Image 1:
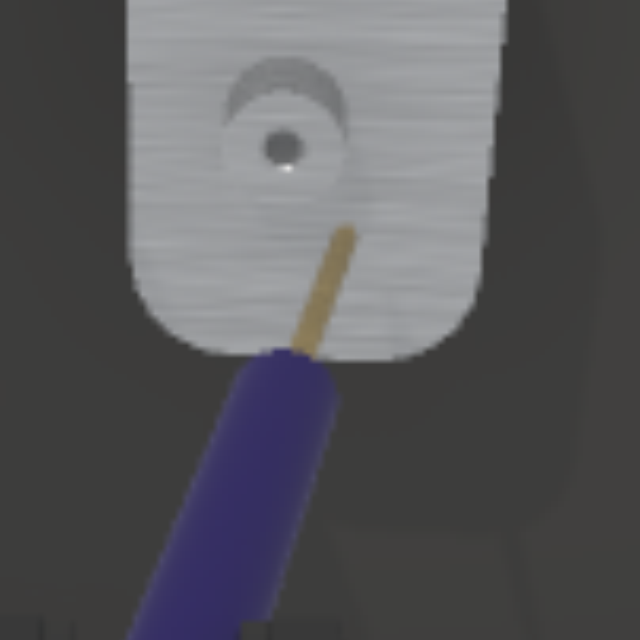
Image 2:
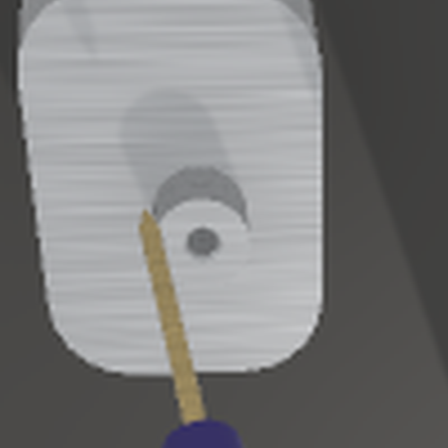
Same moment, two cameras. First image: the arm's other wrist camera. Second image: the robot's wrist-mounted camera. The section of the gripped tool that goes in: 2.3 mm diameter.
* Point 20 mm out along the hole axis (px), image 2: (210, 342)
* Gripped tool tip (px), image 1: (349, 224)
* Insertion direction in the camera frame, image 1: [0.03, -0.67, 0.74]
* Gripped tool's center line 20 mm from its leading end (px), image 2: (173, 328)
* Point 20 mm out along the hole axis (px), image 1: (274, 260)
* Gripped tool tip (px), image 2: (144, 209)
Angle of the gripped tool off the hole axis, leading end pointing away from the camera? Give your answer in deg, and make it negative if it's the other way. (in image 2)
-7
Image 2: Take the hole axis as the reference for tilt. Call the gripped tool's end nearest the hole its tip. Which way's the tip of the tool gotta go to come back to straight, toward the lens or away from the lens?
Away
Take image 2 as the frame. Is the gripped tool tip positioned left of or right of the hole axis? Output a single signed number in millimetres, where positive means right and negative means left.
-6.4
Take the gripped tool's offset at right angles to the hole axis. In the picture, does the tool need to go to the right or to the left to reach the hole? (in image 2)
It needs to go to the right.
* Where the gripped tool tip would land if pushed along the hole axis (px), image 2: (144, 198)
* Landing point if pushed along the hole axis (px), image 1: (350, 212)
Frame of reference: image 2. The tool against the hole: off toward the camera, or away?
toward the camera
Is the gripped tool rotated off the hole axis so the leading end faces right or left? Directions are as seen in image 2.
Left
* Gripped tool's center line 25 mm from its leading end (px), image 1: (310, 332)
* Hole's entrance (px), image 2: (202, 244)
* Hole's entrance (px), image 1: (283, 150)
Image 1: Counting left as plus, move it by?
6.4 mm
